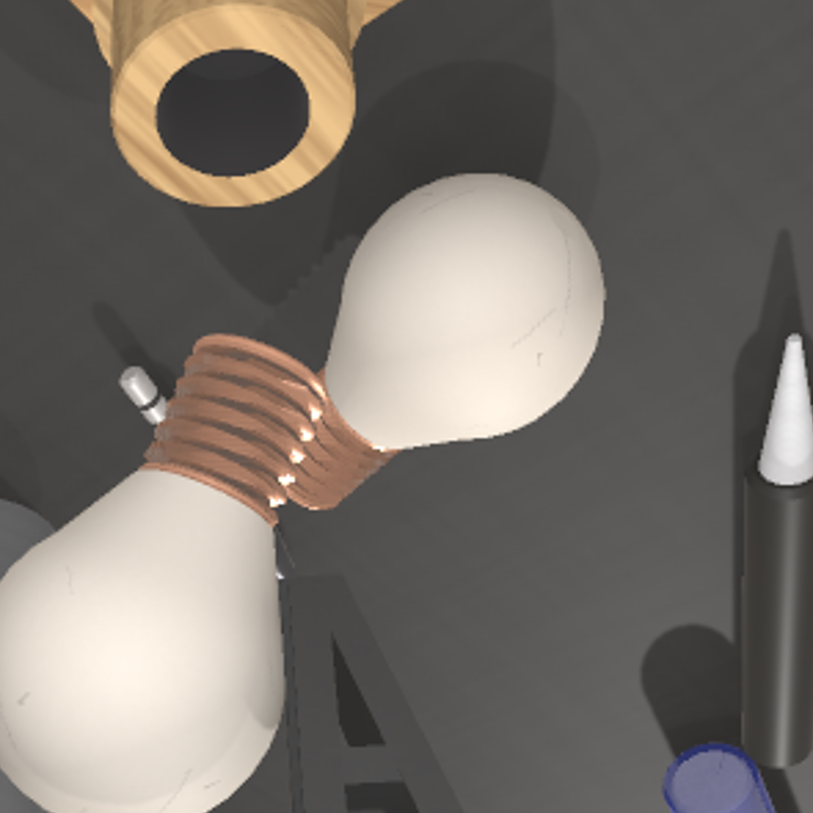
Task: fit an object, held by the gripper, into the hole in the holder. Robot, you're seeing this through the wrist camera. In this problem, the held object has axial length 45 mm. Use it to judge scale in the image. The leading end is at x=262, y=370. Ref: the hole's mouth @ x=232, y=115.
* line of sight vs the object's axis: 70°
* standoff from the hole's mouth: 22.0 mm
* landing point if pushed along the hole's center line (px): x=254, y=200
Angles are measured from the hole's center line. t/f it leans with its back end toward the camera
false
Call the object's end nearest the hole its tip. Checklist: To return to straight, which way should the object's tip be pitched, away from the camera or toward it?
The tip should be pitched 19° away from the camera.
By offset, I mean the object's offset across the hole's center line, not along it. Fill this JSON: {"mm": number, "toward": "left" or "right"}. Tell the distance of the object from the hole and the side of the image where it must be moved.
{"mm": 1.8, "toward": "left"}
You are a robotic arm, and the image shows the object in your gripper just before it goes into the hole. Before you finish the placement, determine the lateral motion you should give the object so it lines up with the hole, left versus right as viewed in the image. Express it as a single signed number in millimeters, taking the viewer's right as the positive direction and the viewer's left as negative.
-1.8 mm
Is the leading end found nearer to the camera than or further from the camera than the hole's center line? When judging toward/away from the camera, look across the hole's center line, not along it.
further
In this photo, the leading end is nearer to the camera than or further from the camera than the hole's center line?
further
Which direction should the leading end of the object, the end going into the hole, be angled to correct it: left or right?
left
